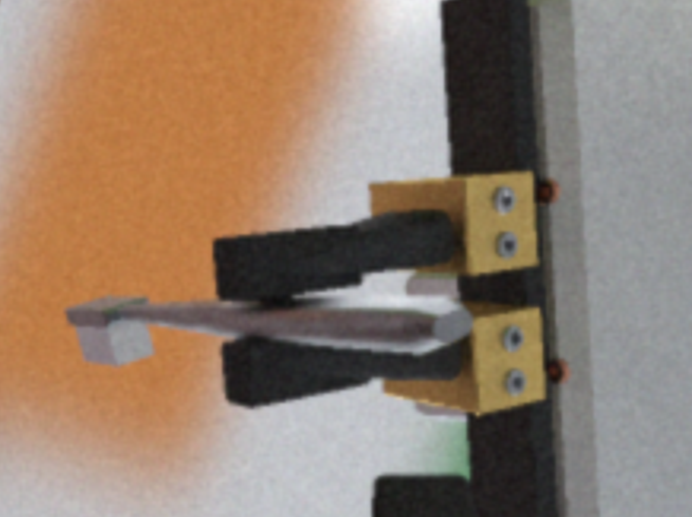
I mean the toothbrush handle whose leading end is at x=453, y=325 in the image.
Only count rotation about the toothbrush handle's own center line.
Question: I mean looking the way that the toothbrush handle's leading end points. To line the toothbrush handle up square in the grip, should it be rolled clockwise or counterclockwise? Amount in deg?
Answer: 9.1 degrees counterclockwise

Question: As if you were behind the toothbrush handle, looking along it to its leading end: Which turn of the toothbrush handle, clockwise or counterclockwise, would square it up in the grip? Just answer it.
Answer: counterclockwise
